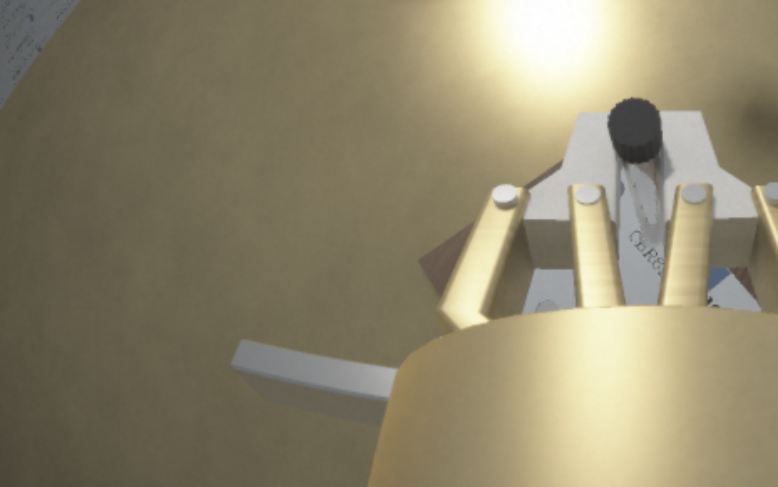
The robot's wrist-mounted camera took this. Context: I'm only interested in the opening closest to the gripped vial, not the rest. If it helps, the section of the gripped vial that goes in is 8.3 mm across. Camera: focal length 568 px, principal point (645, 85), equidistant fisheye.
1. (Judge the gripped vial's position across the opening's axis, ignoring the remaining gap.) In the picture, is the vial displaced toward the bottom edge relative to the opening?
Yes
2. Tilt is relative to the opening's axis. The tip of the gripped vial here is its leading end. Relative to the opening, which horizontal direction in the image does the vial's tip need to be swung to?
Left
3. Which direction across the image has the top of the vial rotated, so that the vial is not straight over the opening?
Left
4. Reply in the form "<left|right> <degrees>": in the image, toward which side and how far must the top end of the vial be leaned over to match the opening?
right 4
